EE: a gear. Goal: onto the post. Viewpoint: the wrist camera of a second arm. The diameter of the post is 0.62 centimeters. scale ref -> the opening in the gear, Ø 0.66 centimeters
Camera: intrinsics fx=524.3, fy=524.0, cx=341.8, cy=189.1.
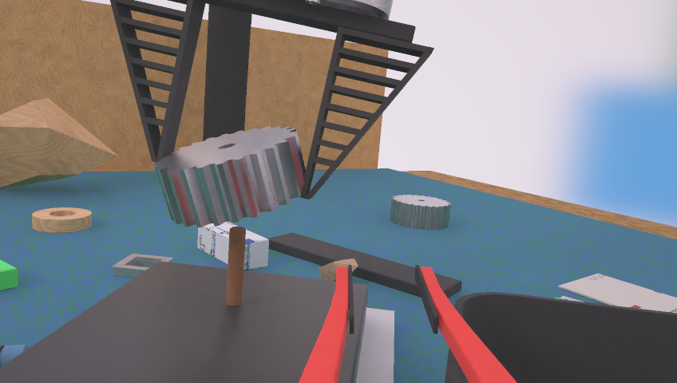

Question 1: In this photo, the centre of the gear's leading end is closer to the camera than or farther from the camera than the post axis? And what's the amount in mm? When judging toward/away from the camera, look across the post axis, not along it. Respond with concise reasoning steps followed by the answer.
Lower end at [240, 197], post at [237, 227]
Gap along the axis ≈ 11.6 mm
Pushed straight on, it lands at [239, 227]
Its miss has a component of 0.9 px farther from the camera
Scale that way ≈ 0.66 px/mm
Offset = 0.9 / 0.66 = 1.4 mm
So: 1.4 mm farther
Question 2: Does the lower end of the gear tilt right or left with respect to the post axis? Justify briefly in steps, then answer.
Lower end at [240, 197]
20 mm back along its center line: [227, 148]
If it were straight, that would be at [243, 146]
The difference has a component of 15.9 px left
At about 2.72 px/mm, that's 15.9 / 2.72 = 5.8 mm
Its back end leans asin(5.8 / 20) = 17° that way, so its lower end points right
So: Right
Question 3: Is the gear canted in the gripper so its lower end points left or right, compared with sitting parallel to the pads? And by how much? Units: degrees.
23 deg right
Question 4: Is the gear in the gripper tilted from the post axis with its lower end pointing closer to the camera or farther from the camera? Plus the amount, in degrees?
6 deg farther
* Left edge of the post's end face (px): [231, 227]
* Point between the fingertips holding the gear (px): [233, 179]
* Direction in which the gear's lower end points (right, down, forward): [0.19, 0.93, 0.31]
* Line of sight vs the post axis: 75 deg
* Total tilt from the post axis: 18 deg
